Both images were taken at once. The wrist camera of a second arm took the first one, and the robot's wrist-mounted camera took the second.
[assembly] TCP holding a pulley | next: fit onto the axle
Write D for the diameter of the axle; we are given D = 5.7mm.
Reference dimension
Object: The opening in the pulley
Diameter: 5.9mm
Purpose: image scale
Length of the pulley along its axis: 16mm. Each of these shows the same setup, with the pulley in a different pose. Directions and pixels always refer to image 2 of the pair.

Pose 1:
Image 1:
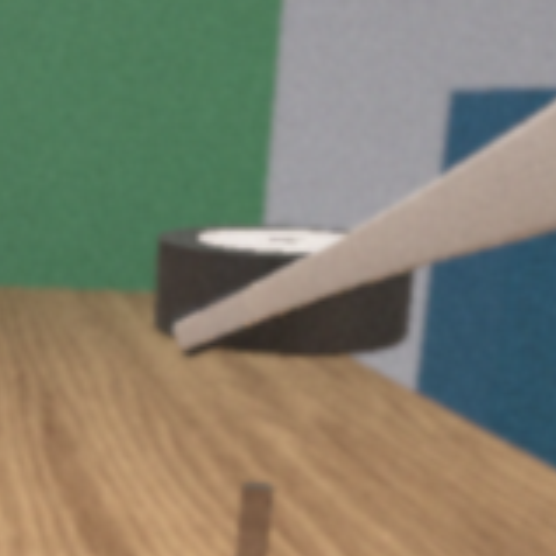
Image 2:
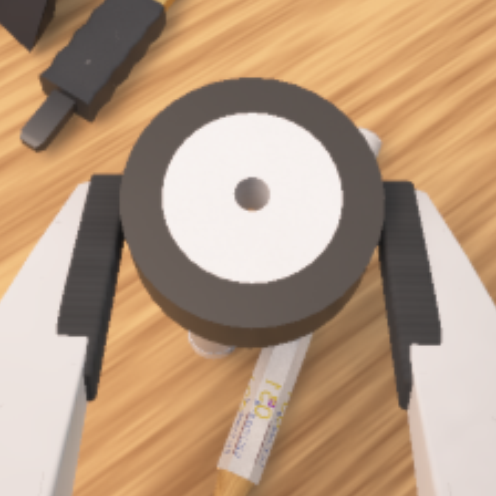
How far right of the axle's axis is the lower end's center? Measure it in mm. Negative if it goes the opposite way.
4.0
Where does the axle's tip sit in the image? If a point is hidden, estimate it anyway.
[222, 266]

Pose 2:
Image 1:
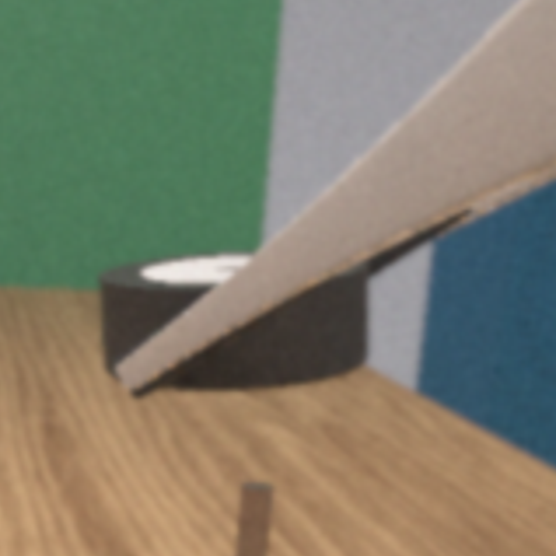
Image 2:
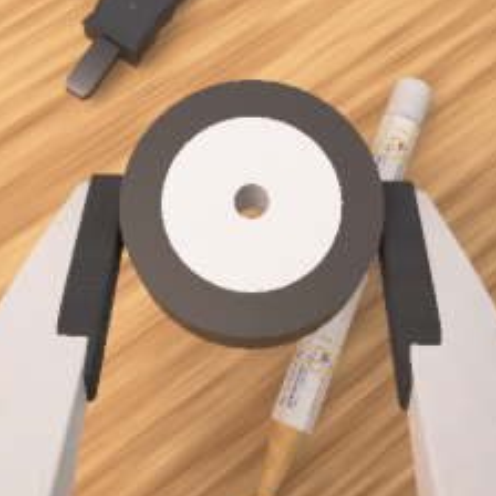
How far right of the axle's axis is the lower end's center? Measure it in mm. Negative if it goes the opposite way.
-10.6
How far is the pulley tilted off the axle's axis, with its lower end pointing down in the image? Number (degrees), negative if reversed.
5
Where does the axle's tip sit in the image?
[294, 252]

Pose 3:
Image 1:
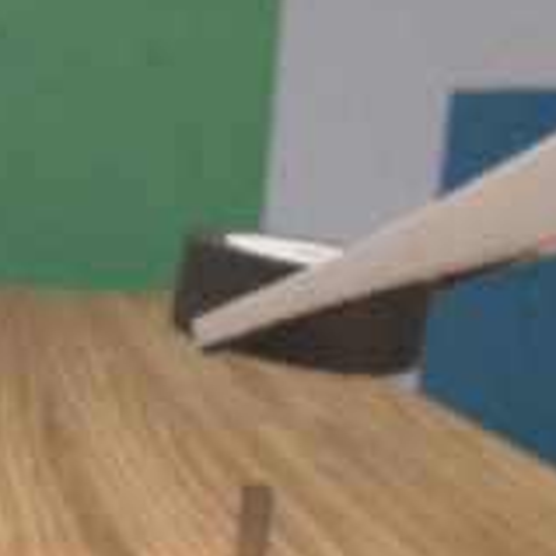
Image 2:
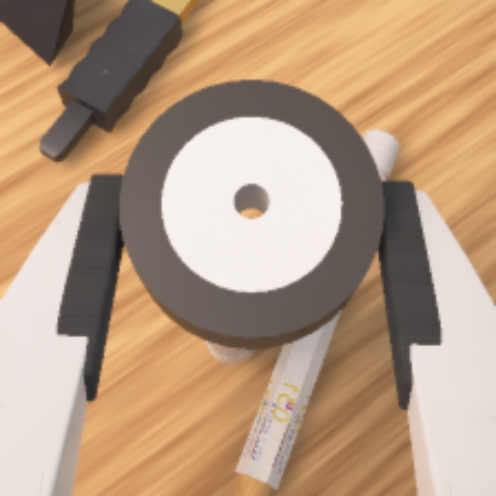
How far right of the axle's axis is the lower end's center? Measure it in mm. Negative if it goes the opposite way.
5.0
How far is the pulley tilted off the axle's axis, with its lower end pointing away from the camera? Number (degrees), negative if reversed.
7
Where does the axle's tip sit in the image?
[226, 259]
